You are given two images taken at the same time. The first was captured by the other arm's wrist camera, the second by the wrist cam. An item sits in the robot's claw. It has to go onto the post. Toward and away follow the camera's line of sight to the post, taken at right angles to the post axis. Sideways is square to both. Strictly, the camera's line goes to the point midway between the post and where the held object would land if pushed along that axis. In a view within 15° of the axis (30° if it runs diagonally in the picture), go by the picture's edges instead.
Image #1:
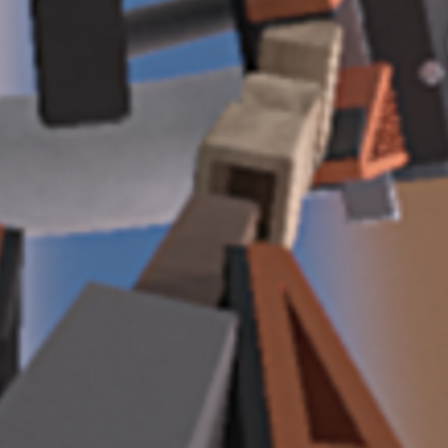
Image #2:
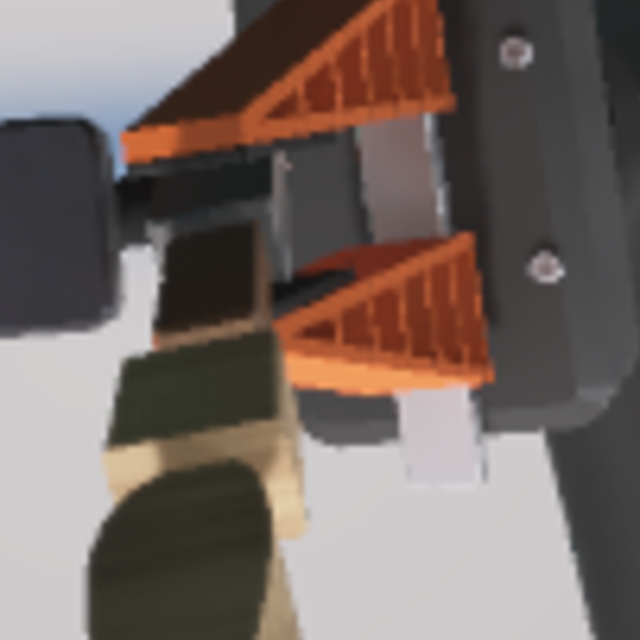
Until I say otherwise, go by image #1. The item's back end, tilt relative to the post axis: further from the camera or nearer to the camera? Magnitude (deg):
0°

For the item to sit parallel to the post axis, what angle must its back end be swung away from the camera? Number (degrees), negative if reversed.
0

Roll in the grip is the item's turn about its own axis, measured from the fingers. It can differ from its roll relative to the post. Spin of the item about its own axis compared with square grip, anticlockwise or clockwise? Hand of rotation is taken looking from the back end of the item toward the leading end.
Anticlockwise

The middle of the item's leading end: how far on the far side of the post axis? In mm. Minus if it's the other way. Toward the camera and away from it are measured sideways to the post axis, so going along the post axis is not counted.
0.0

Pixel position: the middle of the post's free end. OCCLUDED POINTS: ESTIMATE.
x=219, y=248

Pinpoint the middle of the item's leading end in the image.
x=237, y=218

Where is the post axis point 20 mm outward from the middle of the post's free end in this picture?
x=245, y=192

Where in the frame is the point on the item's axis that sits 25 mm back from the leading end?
x=263, y=161

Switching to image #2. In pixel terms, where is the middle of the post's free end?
x=211, y=350

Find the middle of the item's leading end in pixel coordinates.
x=211, y=393

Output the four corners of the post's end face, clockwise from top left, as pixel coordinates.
x=160, y=336, x=251, y=318, x=262, y=364, x=172, y=382

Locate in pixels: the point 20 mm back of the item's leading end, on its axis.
x=205, y=483

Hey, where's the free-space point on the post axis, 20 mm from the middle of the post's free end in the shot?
x=205, y=428

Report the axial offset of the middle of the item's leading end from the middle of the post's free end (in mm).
10.8

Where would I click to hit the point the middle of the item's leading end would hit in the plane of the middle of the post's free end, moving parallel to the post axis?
x=214, y=353

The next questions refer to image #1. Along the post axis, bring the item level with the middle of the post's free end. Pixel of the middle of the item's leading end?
x=222, y=250
